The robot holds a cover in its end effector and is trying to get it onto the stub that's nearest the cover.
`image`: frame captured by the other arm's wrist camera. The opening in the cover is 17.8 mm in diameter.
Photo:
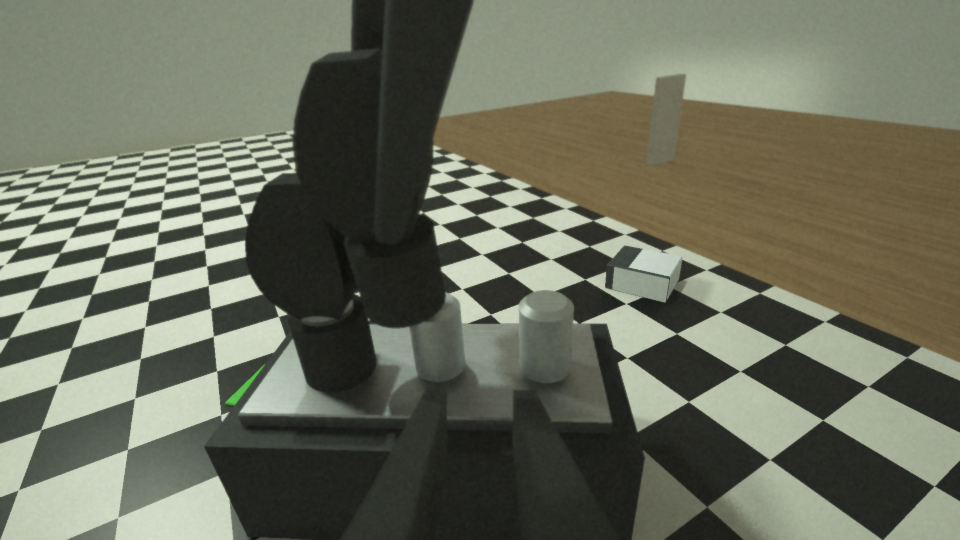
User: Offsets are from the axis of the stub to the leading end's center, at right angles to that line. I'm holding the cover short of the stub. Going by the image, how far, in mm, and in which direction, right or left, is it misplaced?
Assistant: 8.0 mm, left
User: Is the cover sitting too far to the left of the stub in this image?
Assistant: Yes
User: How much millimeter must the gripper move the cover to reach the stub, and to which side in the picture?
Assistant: 8.0 mm to the right
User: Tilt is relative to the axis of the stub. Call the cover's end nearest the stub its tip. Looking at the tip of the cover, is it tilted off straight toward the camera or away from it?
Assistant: Away
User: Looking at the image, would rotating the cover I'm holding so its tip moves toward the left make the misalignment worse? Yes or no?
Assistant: No
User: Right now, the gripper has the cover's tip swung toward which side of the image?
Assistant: Right
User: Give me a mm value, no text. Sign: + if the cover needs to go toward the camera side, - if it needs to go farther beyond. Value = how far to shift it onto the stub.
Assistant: -3.9
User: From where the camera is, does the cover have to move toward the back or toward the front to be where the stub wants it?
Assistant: back
